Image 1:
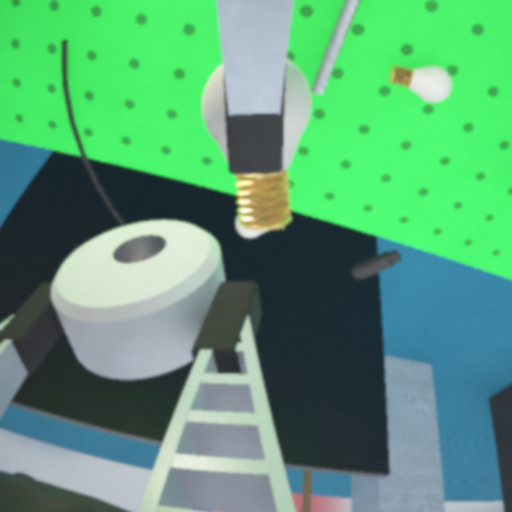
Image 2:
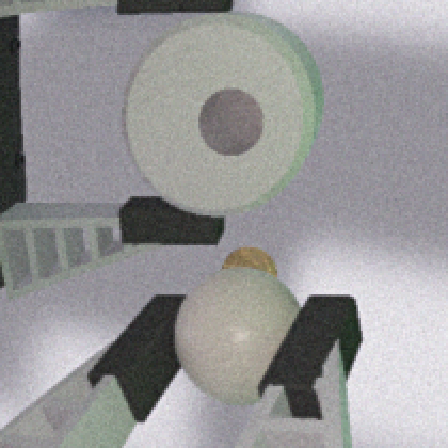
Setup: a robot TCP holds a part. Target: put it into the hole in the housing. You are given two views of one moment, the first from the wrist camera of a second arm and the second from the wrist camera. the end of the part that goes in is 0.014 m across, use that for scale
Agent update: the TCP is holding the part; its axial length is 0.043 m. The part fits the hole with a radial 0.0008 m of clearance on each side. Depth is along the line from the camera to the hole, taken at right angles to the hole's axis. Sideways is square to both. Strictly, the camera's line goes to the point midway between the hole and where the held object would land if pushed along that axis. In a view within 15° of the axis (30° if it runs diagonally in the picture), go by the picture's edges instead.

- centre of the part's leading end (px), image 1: [265, 222]
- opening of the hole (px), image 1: [139, 248]
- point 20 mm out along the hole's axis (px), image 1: [123, 178]
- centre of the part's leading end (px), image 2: [249, 272]
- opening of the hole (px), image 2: [230, 122]
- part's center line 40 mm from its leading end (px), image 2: [238, 364]
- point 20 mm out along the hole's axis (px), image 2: [205, 143]
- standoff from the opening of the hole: 4.0 mm
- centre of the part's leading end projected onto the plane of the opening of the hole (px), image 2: [252, 265]
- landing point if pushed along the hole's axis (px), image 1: [266, 236]
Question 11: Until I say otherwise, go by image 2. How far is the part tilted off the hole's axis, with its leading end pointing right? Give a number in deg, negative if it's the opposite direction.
-8.5
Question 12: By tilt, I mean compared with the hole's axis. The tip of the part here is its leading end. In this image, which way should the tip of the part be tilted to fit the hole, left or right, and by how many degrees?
Right, 8.5 degrees
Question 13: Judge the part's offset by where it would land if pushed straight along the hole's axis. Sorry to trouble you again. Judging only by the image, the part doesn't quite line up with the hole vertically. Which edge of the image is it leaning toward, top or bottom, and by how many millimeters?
Bottom, 34.9 mm
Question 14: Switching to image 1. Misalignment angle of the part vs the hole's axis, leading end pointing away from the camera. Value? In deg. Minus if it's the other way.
-8.4
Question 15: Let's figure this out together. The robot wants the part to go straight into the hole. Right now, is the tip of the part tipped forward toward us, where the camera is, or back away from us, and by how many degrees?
Forward toward us, 8.4 degrees.
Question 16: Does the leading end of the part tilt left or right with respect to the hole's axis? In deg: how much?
left, 1.3°
